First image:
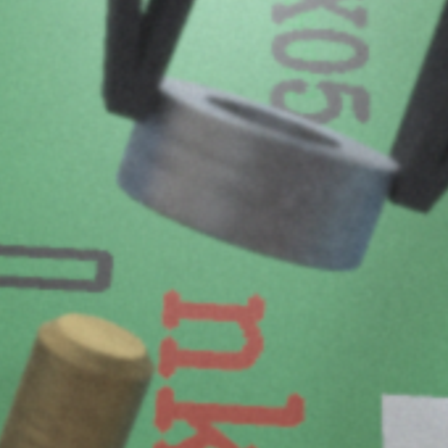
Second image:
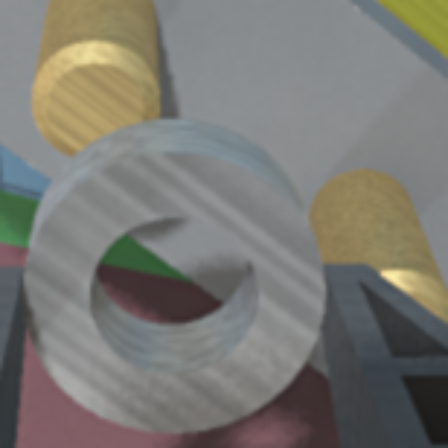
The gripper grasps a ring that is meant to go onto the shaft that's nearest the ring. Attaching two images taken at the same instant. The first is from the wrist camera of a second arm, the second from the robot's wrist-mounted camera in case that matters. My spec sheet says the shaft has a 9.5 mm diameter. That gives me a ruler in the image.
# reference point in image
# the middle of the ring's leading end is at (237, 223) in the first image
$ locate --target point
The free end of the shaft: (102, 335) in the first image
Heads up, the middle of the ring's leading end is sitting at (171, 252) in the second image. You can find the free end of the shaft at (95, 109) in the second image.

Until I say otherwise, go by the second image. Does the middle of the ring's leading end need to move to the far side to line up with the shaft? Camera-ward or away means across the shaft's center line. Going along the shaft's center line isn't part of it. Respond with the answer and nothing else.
No
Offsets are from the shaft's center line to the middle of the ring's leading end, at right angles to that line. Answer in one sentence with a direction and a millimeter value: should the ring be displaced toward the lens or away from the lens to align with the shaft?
It should be displaced 5.2 mm toward the lens.
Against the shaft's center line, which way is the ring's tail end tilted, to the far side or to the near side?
Near side
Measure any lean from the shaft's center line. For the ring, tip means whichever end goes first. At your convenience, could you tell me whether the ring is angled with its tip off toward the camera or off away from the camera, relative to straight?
Away
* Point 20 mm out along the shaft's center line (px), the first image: (193, 92)
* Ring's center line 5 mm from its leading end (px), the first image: (261, 157)
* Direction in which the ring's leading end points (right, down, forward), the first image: [-0.32, 0.90, 0.29]
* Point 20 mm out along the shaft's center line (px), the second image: (88, 227)
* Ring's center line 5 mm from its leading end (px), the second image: (173, 281)
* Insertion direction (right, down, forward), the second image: [-0.02, -0.42, 0.91]
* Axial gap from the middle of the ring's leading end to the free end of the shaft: 13.1 mm
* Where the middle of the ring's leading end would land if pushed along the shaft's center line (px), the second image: (167, 174)
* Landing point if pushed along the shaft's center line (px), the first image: (174, 381)
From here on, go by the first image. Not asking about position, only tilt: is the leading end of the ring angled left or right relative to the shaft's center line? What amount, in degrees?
1° right
